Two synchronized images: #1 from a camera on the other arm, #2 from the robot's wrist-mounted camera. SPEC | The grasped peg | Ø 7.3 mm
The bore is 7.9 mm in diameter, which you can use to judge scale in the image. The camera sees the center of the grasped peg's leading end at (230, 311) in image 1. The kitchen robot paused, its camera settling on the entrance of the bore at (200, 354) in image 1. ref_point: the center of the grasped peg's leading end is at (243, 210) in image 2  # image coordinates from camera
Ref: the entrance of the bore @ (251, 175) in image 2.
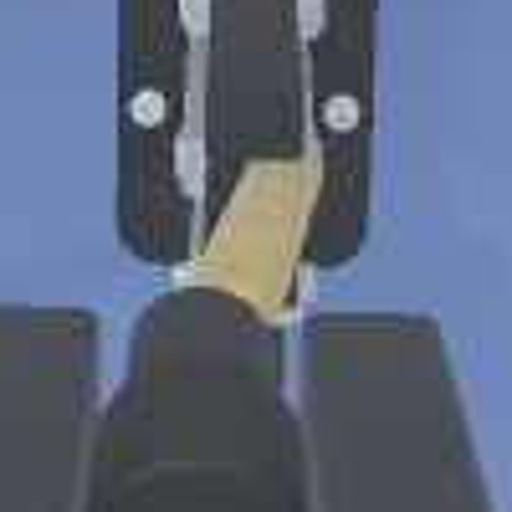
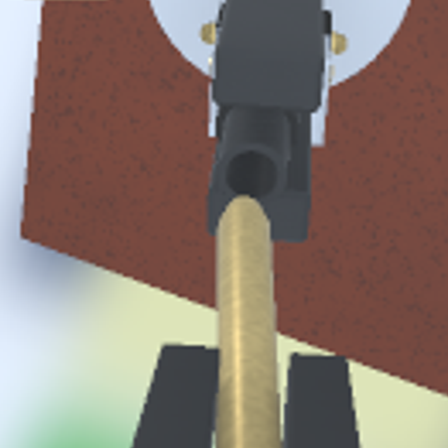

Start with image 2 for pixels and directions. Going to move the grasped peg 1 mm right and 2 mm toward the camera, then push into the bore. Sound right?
Not yet. Swing the grasped peg's back end 4 degrees left and 7 degrees toward the camera, pivoting on its tip. Then make that move, and guide it straight in.
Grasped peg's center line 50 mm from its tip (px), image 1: (286, 169)
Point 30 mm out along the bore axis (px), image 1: (203, 224)
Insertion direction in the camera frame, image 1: [0.00, 0.26, -0.97]
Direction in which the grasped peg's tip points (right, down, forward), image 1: [-0.12, 0.19, -0.98]
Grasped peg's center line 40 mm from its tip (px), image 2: (248, 410)
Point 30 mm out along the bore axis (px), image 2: (240, 281)
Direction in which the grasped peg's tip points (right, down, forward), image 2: [-0.05, -0.61, 0.79]
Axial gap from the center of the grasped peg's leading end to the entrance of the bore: 7 mm
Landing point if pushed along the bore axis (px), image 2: (246, 188)
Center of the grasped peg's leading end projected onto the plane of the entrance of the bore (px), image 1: (230, 345)

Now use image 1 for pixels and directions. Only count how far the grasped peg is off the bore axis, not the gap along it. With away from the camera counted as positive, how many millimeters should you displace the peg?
1 mm

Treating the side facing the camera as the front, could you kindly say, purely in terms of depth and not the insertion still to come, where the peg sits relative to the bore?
In front of it

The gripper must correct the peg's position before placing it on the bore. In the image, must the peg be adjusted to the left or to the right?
To the left

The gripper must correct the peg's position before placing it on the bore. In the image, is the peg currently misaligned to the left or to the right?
To the right
